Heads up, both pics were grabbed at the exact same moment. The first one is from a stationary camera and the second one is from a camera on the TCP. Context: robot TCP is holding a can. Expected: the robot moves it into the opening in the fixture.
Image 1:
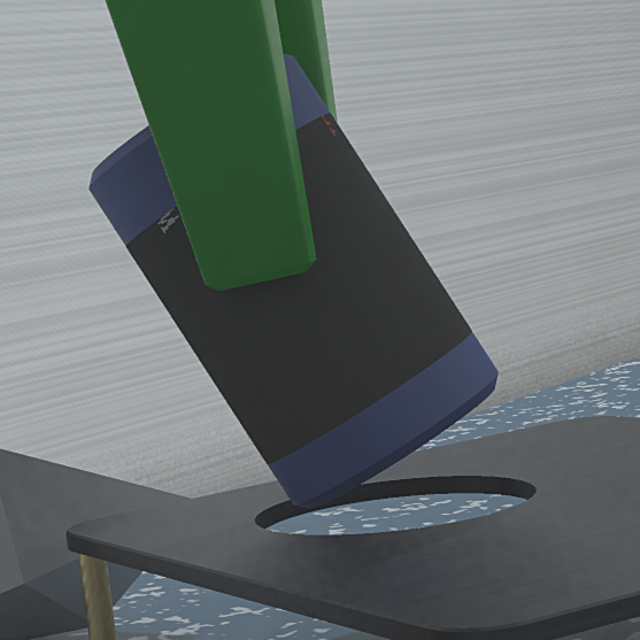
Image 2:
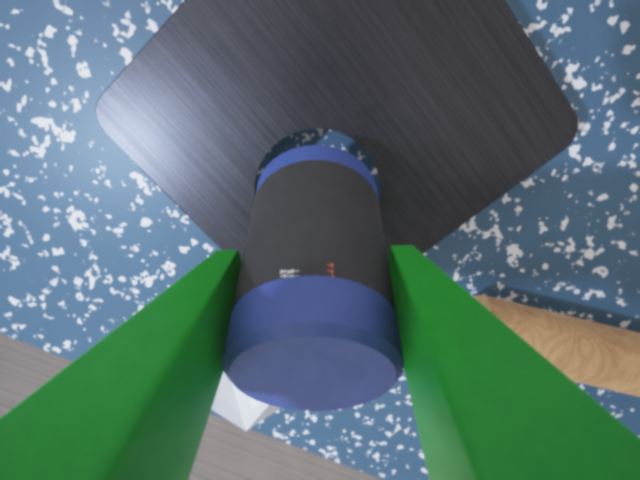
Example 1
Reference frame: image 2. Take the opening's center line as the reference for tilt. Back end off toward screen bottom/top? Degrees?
Toward screen bottom, 26°

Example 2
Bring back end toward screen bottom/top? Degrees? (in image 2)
Toward screen top, 26°

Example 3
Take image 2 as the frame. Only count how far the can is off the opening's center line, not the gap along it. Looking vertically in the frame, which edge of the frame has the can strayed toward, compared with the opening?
The top edge
